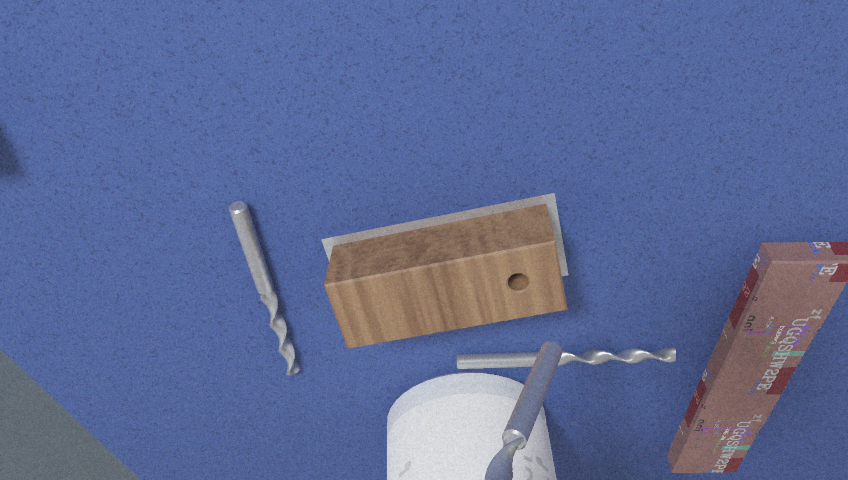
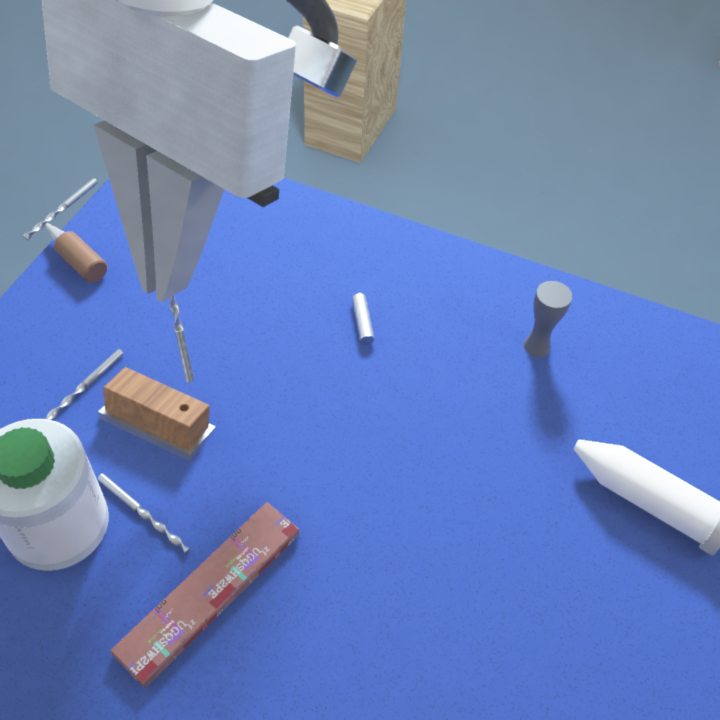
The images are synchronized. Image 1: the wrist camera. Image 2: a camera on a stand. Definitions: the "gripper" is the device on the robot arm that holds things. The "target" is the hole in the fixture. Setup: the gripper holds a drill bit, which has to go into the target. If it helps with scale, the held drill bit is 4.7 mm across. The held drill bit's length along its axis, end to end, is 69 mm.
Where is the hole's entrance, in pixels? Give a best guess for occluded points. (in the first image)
(518, 283)
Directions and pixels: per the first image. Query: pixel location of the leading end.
(552, 349)
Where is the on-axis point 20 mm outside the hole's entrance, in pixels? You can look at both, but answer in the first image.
(526, 333)
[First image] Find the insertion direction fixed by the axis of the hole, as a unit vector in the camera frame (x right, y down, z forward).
[0.02, -0.51, 0.86]
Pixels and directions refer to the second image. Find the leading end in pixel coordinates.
(190, 380)
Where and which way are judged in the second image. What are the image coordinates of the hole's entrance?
(184, 407)
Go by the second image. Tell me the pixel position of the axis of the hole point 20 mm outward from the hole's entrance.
(184, 382)
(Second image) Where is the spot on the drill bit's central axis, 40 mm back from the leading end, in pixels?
(175, 313)
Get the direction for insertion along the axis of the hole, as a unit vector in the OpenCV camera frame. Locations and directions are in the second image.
[-0.14, 0.73, 0.66]
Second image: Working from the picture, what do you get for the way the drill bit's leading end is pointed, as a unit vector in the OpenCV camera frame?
[0.11, 0.89, 0.45]
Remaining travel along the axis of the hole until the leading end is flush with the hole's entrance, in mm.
25.1 mm
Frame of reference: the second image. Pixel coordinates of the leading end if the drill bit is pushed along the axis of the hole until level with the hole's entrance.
(190, 412)
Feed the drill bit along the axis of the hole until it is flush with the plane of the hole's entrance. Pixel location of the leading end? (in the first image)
(539, 284)
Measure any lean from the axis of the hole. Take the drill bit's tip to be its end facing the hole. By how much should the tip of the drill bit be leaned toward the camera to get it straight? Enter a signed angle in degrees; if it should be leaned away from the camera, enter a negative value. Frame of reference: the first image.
8°
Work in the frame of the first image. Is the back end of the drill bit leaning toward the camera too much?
Yes
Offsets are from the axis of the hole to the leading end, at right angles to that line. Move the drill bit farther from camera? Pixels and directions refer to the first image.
No
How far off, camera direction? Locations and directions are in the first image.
1.5 mm too far from the camera.
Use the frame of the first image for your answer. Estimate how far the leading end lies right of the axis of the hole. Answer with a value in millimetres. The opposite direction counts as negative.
5.0
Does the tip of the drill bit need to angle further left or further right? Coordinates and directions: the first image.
Further left
